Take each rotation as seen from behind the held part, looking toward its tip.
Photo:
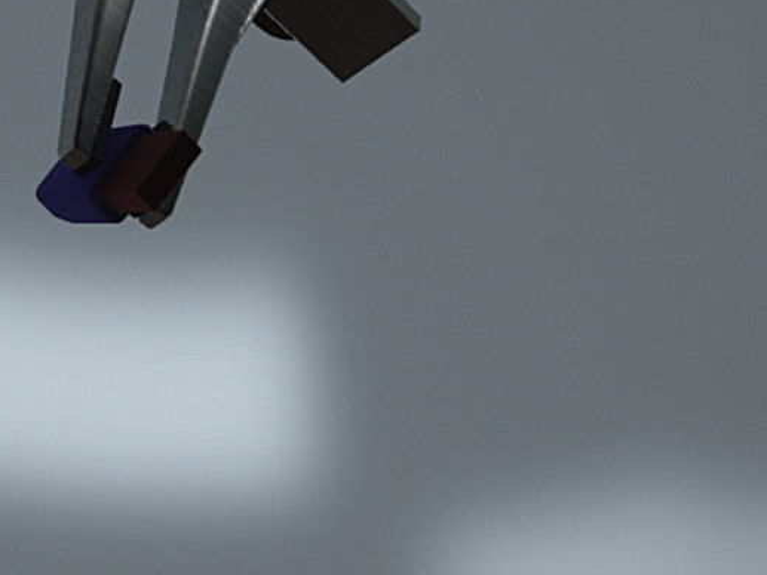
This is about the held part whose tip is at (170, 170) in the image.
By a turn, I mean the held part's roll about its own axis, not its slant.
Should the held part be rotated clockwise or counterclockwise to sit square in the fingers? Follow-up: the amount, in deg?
8° clockwise
